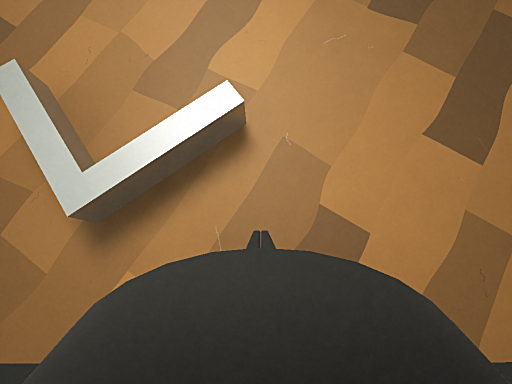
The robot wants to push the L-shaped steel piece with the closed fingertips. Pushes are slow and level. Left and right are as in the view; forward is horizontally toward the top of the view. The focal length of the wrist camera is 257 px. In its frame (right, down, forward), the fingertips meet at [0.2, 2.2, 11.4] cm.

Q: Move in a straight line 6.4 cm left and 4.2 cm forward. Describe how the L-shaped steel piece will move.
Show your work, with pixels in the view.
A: The push goes from [260, 241] to [129, 155].
In the view, it goes mostly left.
The center of mass is at [110, 142]. Projected to the push's height, it's at [102, 137].
The push's line passes through the center of mass.
Pushing left, through the center of mass, slides it with almost no turn.
Answer: It slides along with almost no turn.
